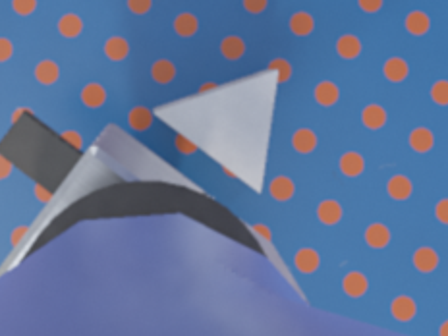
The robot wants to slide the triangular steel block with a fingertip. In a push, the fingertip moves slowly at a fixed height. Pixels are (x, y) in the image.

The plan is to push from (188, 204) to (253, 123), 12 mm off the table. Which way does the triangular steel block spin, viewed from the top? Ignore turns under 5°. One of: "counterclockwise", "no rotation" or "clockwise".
counterclockwise
